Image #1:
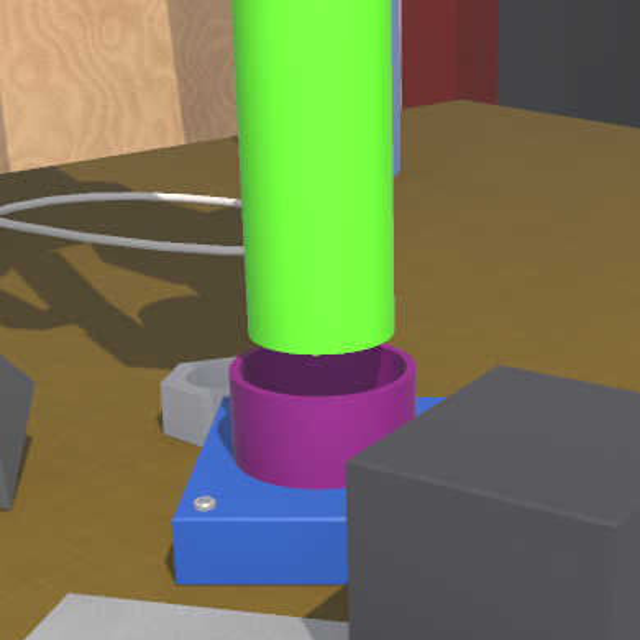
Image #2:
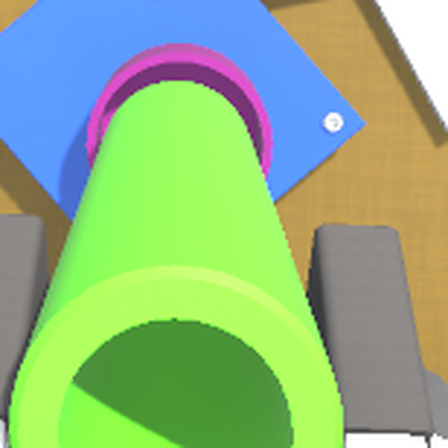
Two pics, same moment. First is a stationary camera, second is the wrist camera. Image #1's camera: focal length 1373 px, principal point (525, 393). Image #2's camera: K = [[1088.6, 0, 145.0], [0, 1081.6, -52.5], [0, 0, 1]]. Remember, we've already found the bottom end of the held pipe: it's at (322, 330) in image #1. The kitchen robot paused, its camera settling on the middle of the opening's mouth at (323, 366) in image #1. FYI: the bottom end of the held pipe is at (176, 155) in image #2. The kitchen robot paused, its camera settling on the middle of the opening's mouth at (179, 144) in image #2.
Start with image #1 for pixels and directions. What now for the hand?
It's lined up and straight, so push it straight in.
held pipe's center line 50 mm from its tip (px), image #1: (314, 91)
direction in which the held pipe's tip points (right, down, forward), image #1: [-0.02, 0.93, 0.36]
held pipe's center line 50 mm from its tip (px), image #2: (176, 219)
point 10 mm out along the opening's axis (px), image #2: (179, 154)
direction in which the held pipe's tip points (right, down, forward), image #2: [0.03, -0.01, 1.00]
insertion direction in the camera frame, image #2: [0.03, -0.01, 1.00]
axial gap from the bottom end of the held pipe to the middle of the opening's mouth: 8 mm
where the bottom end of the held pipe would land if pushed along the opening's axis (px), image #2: (176, 147)
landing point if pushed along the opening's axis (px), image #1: (322, 365)
